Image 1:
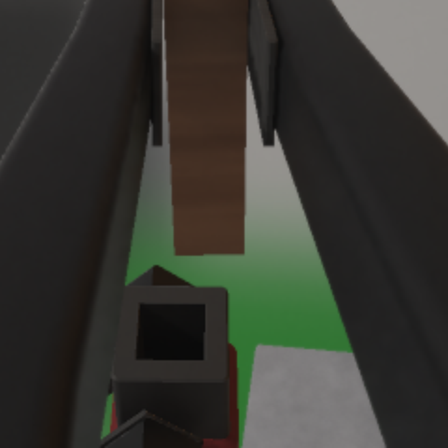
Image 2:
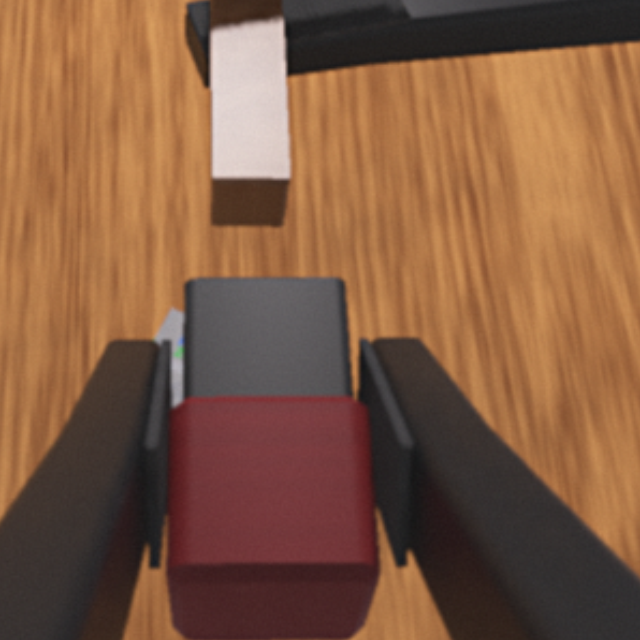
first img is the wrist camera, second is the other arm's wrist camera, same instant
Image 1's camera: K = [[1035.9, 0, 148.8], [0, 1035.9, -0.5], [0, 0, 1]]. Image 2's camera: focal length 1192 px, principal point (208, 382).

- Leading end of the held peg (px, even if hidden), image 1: (208, 231)
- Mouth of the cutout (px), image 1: (171, 330)
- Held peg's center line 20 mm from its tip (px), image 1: (206, 136)
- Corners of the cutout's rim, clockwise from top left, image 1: (140, 302), (205, 303), (204, 359), (136, 358)
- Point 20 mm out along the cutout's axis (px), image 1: (166, 249)
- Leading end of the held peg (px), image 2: (249, 206)
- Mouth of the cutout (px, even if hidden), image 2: (262, 319)
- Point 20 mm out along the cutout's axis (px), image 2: (259, 192)
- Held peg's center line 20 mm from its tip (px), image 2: (246, 98)
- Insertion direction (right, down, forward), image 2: [0.00, 0.87, -0.50]
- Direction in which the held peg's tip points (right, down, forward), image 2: [0.00, 0.86, -0.51]
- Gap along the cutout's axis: 23 mm
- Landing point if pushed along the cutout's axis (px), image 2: (252, 347)
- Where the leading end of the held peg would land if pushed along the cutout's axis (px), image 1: (210, 325)

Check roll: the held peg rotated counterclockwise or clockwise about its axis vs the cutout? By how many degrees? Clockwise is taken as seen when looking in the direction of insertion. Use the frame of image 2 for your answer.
2 deg counterclockwise

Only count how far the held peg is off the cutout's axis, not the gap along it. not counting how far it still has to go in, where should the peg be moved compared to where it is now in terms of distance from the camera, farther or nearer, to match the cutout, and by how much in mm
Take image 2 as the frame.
nearer, 6 mm

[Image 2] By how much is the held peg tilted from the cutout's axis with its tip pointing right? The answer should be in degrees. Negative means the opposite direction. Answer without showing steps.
0
